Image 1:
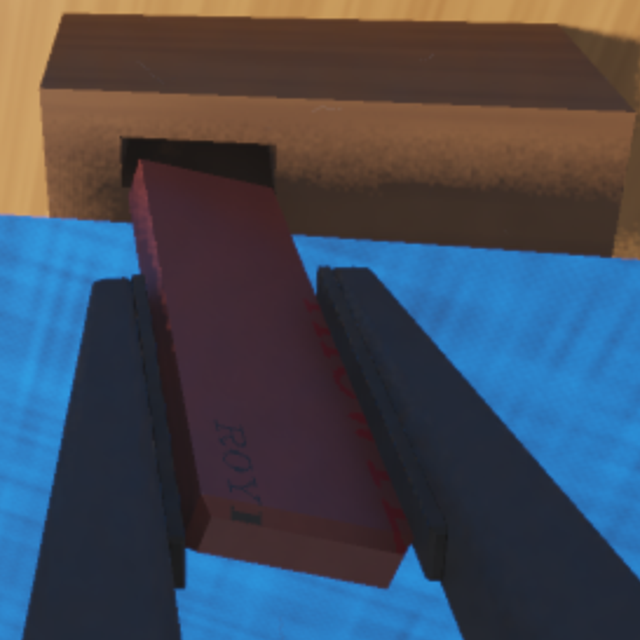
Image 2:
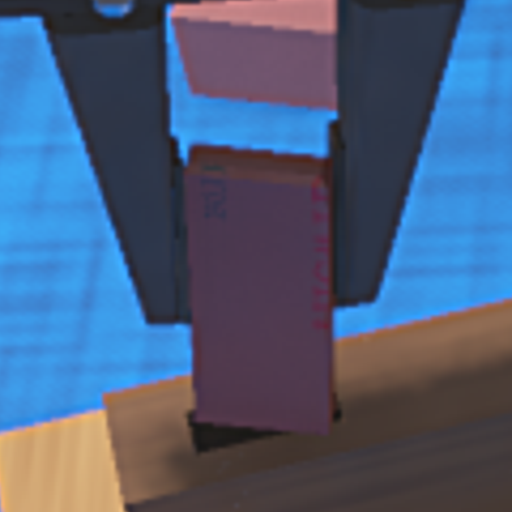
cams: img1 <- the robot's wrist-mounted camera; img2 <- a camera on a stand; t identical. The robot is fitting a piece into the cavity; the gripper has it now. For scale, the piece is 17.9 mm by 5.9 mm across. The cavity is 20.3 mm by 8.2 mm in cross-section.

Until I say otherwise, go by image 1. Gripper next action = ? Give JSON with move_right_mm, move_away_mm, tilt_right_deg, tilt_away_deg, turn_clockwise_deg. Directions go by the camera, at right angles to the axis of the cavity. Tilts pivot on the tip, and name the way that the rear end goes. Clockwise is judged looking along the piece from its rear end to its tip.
{"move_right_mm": -0.1, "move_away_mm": -2.1, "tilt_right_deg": -10, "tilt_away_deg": 1, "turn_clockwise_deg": -18}
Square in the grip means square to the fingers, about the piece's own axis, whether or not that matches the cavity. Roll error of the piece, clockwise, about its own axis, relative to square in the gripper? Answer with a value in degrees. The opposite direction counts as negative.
17.6
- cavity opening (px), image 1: x=197, y=166
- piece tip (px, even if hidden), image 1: x=198, y=187
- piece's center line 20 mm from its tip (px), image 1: x=232, y=308
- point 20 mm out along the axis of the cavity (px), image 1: x=198, y=283
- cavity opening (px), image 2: x=263, y=415
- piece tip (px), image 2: x=265, y=418
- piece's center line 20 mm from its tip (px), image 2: x=262, y=306
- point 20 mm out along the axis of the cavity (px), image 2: x=235, y=310
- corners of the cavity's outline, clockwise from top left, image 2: x=185, y=411, x=332, y=377, x=342, y=419, x=194, y=454
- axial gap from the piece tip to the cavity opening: 1.5 mm
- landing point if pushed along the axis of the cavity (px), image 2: x=267, y=426
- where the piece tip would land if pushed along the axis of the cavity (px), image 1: x=198, y=179
